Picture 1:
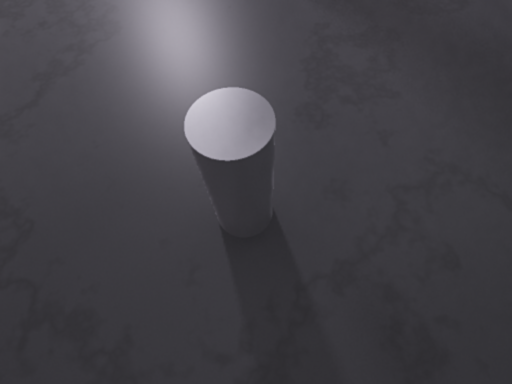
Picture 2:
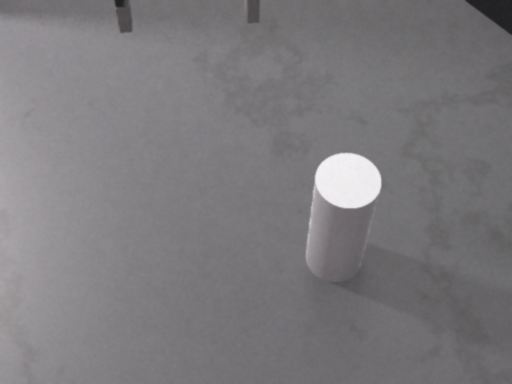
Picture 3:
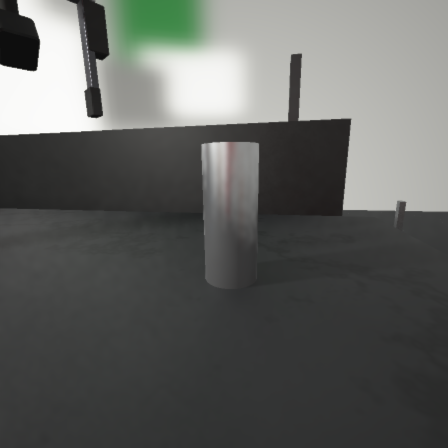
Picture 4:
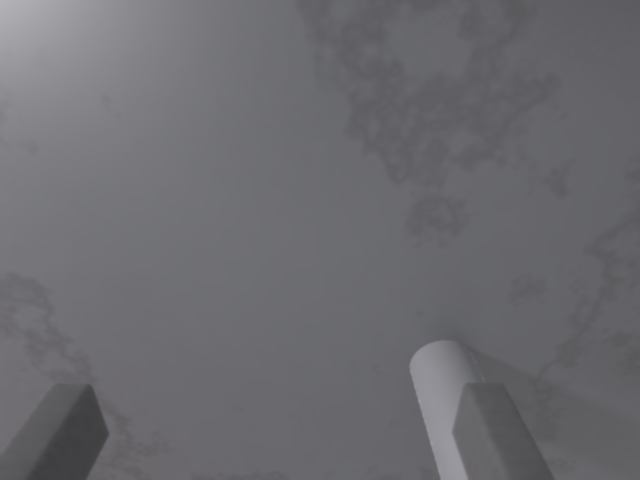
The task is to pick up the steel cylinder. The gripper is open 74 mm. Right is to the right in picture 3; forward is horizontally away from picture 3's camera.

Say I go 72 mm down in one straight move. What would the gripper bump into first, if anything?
Nothing
